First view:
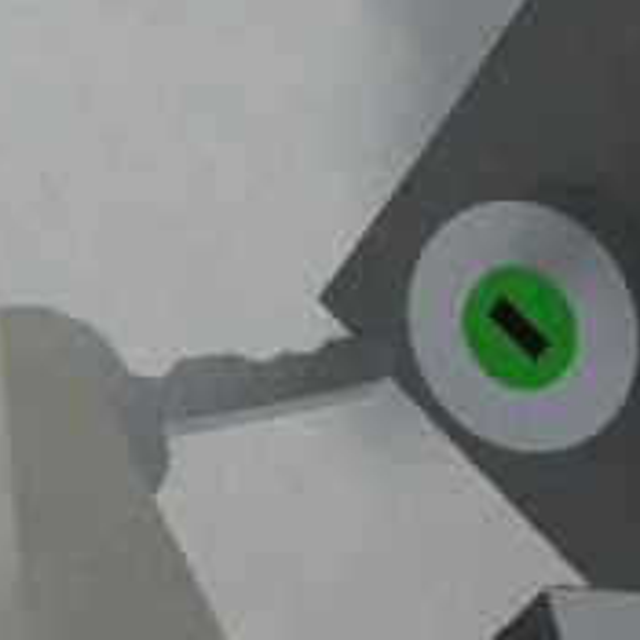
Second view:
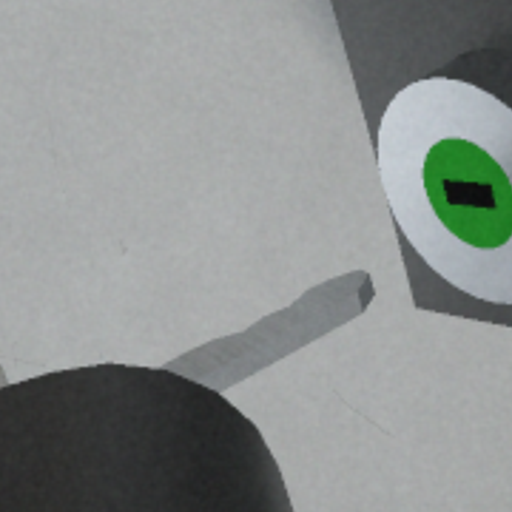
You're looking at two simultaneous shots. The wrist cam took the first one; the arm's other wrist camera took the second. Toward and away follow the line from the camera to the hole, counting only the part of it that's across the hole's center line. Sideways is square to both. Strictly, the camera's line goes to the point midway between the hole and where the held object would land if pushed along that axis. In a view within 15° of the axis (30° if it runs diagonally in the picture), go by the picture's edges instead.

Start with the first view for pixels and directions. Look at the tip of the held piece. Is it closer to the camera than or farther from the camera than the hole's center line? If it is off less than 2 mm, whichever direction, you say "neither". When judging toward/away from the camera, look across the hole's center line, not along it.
Farther
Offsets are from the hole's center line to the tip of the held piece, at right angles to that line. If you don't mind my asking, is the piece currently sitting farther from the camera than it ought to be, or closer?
farther
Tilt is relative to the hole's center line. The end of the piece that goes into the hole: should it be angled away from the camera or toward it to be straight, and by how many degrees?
Away from the camera, 5°
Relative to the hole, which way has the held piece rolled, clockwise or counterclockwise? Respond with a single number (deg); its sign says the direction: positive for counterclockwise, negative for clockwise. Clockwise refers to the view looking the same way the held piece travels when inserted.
0
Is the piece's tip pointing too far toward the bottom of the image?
Yes
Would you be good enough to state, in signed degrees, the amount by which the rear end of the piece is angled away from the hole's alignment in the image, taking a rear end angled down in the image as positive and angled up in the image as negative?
-11°
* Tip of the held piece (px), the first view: (382, 357)
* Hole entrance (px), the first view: (518, 328)
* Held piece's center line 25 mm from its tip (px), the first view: (158, 400)
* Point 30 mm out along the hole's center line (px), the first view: (319, 434)
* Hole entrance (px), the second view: (469, 193)
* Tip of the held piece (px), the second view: (367, 281)
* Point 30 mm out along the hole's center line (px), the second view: (256, 339)
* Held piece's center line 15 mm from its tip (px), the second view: (242, 350)
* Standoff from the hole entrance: 11 mm
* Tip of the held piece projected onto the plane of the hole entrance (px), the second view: (439, 230)
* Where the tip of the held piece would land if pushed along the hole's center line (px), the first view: (453, 322)
